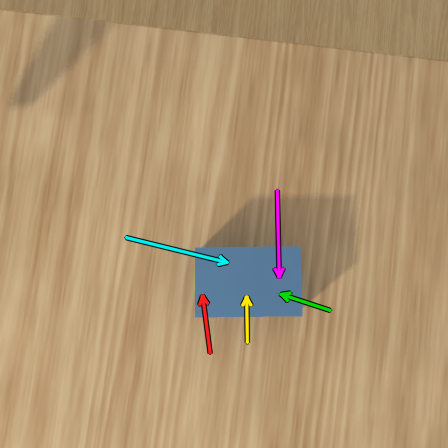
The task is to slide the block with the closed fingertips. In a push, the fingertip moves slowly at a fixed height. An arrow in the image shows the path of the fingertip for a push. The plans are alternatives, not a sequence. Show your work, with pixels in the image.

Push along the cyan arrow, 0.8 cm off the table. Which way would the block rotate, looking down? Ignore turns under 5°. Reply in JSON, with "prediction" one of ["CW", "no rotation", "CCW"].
Center of mass: (247, 281)
Path: (126, 237) to (227, 262)
Looking along the push, its line passes 0.9 cm left of the center of mass.
Pushing on the left turns it clockwise.
Answer: {"prediction": "CW"}

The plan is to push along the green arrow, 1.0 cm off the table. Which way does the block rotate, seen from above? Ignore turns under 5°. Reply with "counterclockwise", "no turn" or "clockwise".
Center of mass: (247, 281)
Path: (329, 310) to (281, 294)
Looking along the push, its line passes 0.1 cm left of the center of mass.
That leaves almost no lever to turn it.
Answer: no turn
